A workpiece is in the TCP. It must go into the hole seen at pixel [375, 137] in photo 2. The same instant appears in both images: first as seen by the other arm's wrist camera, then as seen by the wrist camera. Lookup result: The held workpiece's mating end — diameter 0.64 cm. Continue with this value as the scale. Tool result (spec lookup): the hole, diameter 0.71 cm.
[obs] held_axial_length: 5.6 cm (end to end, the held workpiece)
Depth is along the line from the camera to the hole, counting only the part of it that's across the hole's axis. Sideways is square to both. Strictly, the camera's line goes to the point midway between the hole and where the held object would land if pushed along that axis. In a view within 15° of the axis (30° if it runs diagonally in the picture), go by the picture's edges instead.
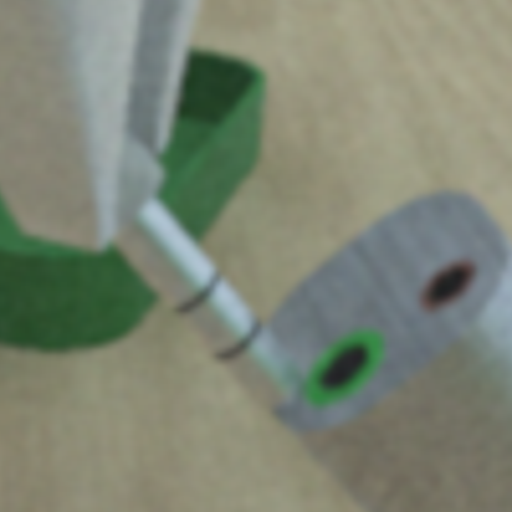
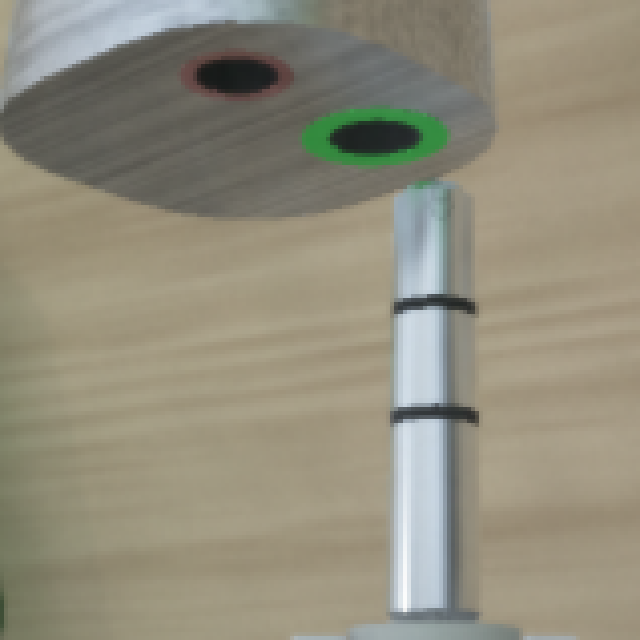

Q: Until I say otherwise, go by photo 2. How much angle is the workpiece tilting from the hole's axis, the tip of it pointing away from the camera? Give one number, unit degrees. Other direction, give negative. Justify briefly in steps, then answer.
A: If it were straight, the workpiece would be seen about 70° from end-on
It's seen about 70° from end-on
Its rear end leans 70 - 70 = 0°
=> 0

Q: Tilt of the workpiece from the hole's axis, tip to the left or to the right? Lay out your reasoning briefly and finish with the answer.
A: Tip at (434, 190)
30 mm back along its center line: (434, 630)
If it were straight, that would be at (453, 629)
The difference has a component of 18.7 px to the left
At about 15.11 px/mm, that's 18.7 / 15.11 = 1.2 mm
Its rear end leans asin(1.2 / 30) = 2° that way, so its tip points to the right
=> right

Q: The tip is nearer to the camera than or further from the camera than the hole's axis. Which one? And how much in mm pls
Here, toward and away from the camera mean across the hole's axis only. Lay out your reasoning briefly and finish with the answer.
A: Photo 2: tip at (434, 190), hole at (375, 137)
Photo 1: tip at (284, 393), hole at (344, 367)
Let g be the gap along the axis, d the offset away from photo 2's camera, and s the offset to the right in photo 2
s ≈ 4.5 mm
In photo 2 it looks 4.1 mm out along the axis: 0.92 g + 0.38 d - 0.01 s = 4.1
In photo 1 it looks -6.9 mm across the axis (right is positive): -0.71 d - 0.71 s = -6.9
Solving: g = 2.4 mm, d = 5.2 mm
=> 5.2 mm further
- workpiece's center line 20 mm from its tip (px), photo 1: (176, 269)
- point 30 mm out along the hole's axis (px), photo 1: (180, 184)
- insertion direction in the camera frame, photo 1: [0.54, 0.69, 0.48]
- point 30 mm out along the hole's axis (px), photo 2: (383, 582)
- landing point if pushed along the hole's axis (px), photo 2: (433, 162)
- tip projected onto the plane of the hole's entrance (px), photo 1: (296, 406)

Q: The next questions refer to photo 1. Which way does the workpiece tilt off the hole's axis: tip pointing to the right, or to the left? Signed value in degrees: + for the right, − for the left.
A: -1
